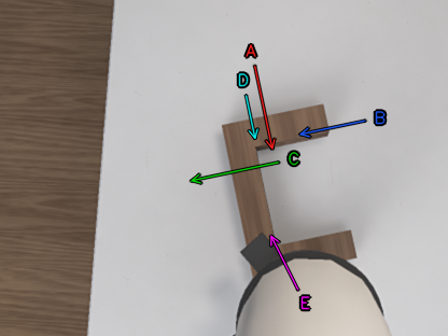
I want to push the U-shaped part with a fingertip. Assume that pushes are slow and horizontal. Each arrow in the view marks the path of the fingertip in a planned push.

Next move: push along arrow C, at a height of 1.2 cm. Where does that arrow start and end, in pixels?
From [278, 162] to [191, 180]

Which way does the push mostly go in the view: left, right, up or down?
left

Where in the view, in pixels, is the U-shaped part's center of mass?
[276, 194]

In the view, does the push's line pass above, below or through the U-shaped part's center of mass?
Above it

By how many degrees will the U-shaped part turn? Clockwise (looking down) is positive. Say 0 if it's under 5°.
-38
